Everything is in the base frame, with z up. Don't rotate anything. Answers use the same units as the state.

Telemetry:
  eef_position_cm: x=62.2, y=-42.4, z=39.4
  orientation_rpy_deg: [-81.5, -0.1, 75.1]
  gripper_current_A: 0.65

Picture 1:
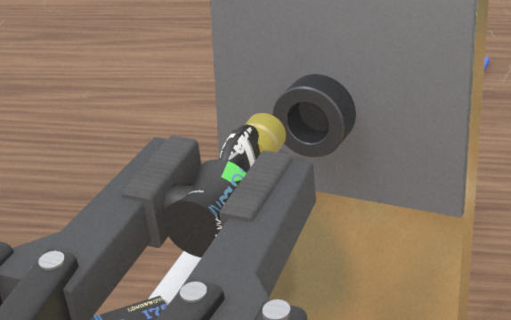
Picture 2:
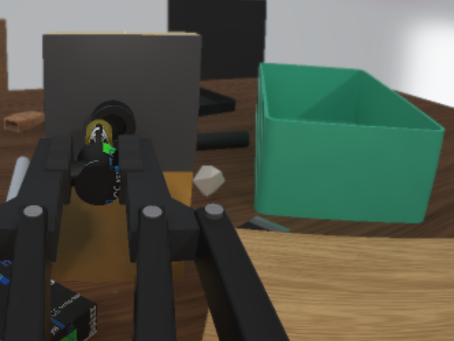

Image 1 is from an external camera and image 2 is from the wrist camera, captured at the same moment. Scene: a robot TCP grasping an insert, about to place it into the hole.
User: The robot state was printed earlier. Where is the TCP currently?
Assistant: x=62.2, y=-42.4, z=39.4
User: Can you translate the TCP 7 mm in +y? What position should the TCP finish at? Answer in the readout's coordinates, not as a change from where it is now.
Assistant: x=62.2, y=-41.7, z=39.4
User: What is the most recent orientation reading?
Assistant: [-81.5, -0.1, 75.1]
